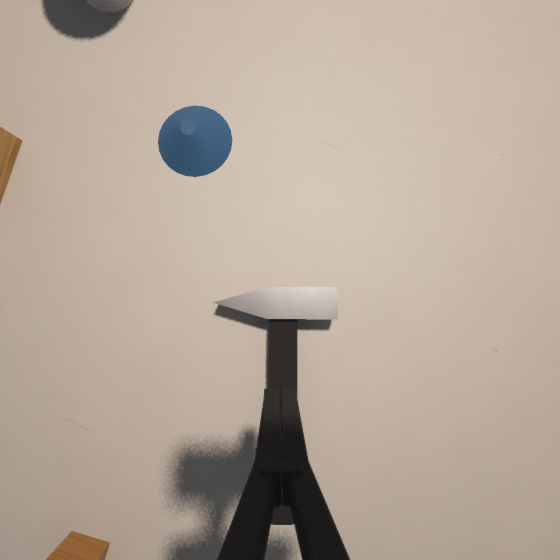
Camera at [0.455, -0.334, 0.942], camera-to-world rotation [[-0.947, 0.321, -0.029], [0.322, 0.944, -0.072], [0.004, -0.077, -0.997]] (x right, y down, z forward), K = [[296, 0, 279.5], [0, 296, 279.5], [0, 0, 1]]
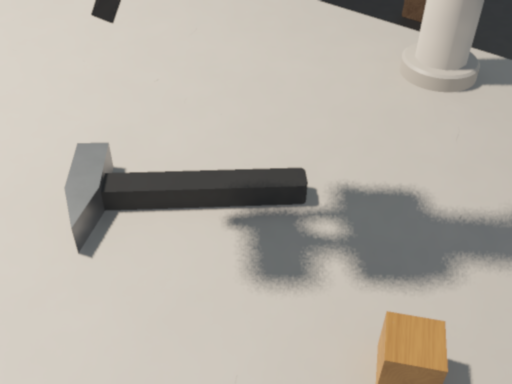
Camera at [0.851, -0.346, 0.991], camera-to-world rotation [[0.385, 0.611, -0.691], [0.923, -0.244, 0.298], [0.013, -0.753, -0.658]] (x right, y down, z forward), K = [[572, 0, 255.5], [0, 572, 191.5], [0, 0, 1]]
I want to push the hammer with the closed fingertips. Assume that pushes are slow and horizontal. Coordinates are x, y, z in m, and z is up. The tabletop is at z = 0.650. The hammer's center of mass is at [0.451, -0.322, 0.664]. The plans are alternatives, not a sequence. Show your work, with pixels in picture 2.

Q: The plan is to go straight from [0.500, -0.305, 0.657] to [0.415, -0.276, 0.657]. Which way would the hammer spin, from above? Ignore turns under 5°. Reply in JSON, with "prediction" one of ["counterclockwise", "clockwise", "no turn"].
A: Center of mass: [99, 186]
Path: [132, 223] to [141, 157]
Looking along the push, its line passes 0.032 m right of the center of mass.
Pushing on the right turns it counterclockwise.
Answer: {"prediction": "counterclockwise"}

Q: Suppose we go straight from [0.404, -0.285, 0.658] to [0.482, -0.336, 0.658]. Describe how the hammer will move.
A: Center of mass: [99, 186]
Path: [130, 151] to [91, 218]
Looking along the push, its line passes 0.006 m left of the center of mass.
Pushing on the left turns it clockwise.
Answer: It slides, and turns clockwise by about 25° (seen from above).

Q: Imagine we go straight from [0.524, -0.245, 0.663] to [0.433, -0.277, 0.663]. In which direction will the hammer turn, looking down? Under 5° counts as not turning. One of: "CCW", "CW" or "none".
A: Center of mass: [99, 186]
Path: [210, 218] to [144, 163]
Looking along the push, its line passes 0.048 m right of the center of mass.
Pushing on the right turns it counterclockwise.
Answer: CCW

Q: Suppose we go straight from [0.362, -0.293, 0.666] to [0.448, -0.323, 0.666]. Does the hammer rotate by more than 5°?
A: Center of mass: [99, 186]
Path: [110, 124] to [97, 183]
Looking along the push, its line passes 0.002 m right of the center of mass.
That leaves almost no lever to turn it.
Answer: No

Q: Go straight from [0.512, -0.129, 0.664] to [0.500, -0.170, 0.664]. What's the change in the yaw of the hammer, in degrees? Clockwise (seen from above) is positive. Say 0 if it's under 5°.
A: Center of mass: [99, 186]
Path: [328, 176] to [280, 178]
Looking along the push, its line passes 0.004 m left of the center of mass.
That leaves almost no lever to turn it.
Answer: 0

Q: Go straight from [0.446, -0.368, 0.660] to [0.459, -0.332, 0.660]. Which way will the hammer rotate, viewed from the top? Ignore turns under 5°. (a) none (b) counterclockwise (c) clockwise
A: Center of mass: [99, 186]
Path: [45, 199] to [90, 198]
Looking along the push, its line passes 0.011 m right of the center of mass.
Pushing on the right turns it counterclockwise.
Answer: b

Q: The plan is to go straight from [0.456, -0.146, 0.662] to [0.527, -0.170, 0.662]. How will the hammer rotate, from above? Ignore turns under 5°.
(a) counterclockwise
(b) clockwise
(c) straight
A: Center of mass: [99, 186]
Path: [284, 147] to [293, 199]
Looking along the push, its line passes 0.168 m left of the center of mass.
Pushing on the left turns it clockwise.
Answer: b
